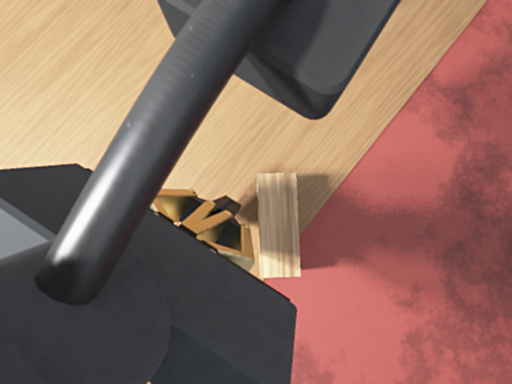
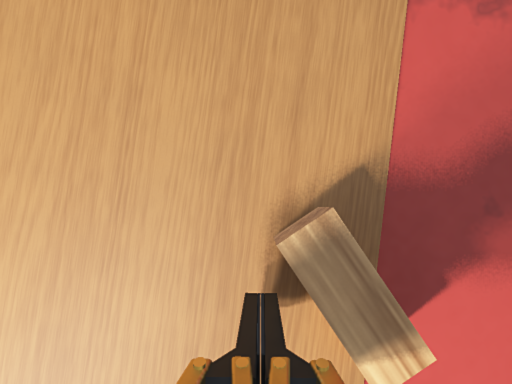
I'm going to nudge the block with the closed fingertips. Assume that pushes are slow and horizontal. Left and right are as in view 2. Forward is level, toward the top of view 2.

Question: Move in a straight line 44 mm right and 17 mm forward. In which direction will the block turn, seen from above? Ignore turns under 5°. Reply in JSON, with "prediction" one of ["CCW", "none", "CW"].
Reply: {"prediction": "CW"}
